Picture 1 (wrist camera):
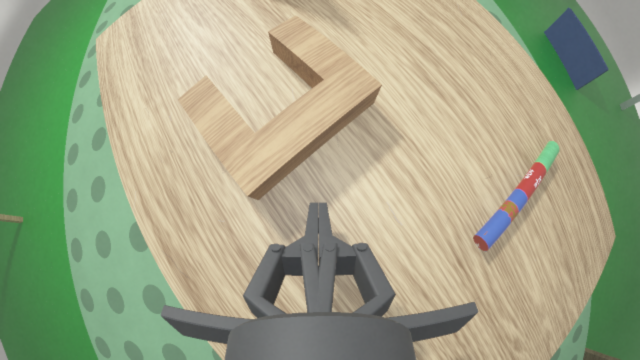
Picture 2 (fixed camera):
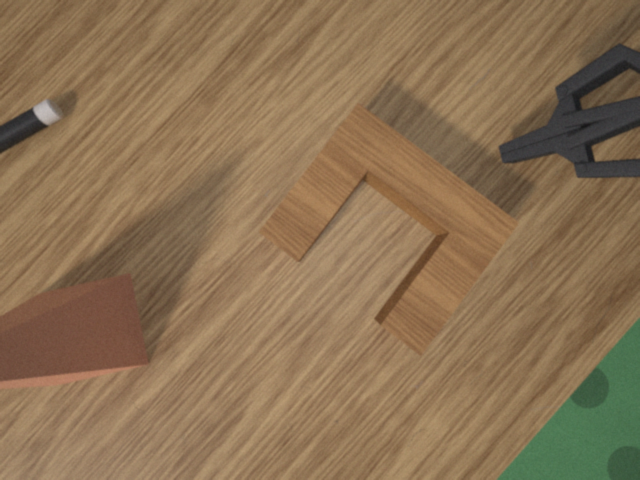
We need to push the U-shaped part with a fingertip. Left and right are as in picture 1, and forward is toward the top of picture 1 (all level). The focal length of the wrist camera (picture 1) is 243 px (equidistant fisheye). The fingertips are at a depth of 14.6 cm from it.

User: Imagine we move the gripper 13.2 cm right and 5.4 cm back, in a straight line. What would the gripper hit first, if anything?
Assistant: Nothing

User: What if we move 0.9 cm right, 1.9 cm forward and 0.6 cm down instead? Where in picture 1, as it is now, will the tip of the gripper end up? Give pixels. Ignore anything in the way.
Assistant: (331, 183)

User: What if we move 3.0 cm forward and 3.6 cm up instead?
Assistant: (318, 147)

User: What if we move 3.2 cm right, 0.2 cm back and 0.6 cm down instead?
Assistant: (368, 215)

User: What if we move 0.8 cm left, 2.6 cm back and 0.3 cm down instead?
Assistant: (305, 254)
